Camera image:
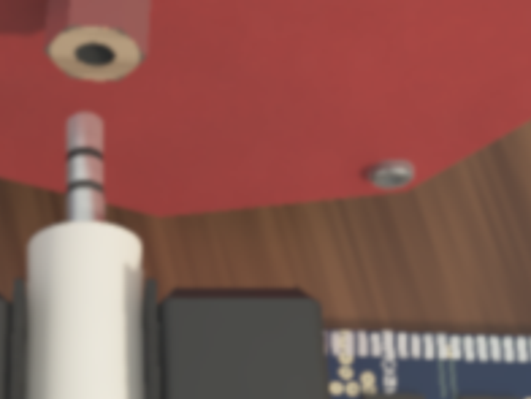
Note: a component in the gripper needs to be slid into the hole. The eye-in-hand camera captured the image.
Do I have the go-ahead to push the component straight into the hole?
No. Tilt the component's back end 4° left and 4° away from the camera, pivoting on its tip. Then push it straight in.
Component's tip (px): (84,119)
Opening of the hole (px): (94,54)
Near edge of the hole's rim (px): (95,42)
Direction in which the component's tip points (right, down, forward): [0.00, -0.92, 0.39]
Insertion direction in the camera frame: [0.07, -0.94, 0.32]

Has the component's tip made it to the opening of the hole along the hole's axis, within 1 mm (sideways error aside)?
No
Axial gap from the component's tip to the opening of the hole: 8 mm
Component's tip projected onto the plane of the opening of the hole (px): (90,52)
